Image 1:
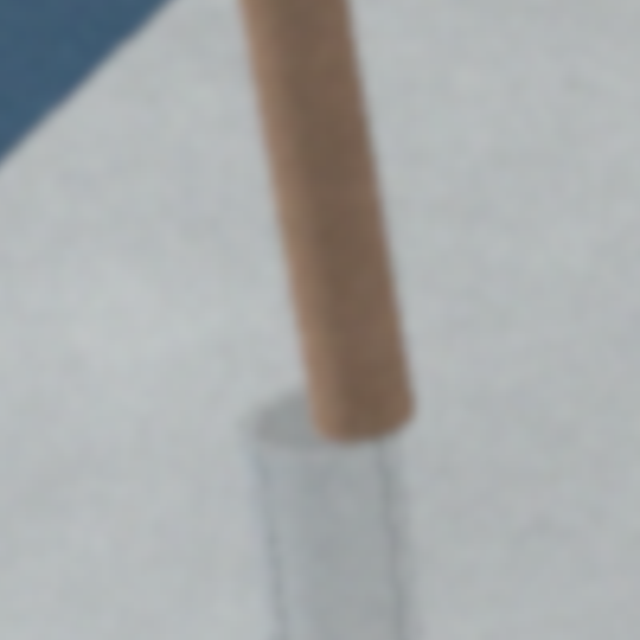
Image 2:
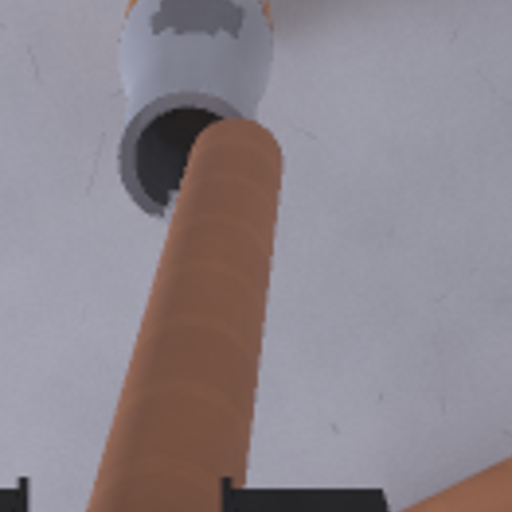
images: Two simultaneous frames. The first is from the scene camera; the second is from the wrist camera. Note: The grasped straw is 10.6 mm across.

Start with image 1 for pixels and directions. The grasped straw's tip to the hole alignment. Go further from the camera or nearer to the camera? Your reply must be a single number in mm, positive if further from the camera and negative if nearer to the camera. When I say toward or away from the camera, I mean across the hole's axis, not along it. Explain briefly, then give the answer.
Image 1: tip at (364,417), hole at (317,420)
Image 2: tip at (236,163), hole at (188,160)
Let g be the gap along the axis, d the offset away from image 1's camera, and s the offset to the right in image 1
s ≈ 4.7 mm
In image 1 it looks -0.2 mm out along the axis: 0.87 g + 0.49 d = -0.2
In image 2 it looks 0.0 mm out along the axis: 0.24 g - 0.82 d - 0.52 s = 0.0
Solving: g = 1.2 mm, d = -2.6 mm
=> 2.6
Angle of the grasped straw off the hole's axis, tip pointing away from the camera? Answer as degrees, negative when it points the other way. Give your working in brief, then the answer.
If it were straight, the grasped straw would be seen about 61° from end-on
It's seen about 62° from end-on
Its tail end leans 62 - 61 = 1° further from the camera, so its tip points nearer to the camera
=> -1
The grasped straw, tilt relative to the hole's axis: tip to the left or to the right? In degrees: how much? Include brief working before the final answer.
Tip at (364,417)
30 mm back along its center line: (318,146)
If it were straight, that would be at (334,147)
The difference has a component of 15.2 px to the left
At about 10.35 px/mm, that's 15.2 / 10.35 = 1.5 mm
Its tail end leans asin(1.5 / 30) = 3° that way, so its tip points to the right
=> 3 degrees right
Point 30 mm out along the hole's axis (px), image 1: (285,152)
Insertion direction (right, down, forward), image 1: [0.07, 0.84, 0.53]
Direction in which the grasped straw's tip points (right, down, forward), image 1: [0.13, 0.85, 0.51]
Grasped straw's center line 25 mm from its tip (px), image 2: (224,222)
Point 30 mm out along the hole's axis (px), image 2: (183,230)
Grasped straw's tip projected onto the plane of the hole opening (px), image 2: (236,160)
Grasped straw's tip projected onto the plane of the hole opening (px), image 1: (366,428)
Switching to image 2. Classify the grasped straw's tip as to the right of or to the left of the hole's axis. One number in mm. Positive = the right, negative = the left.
5.4
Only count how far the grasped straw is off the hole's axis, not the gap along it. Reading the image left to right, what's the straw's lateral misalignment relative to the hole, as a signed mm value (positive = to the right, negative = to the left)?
+5.4 mm
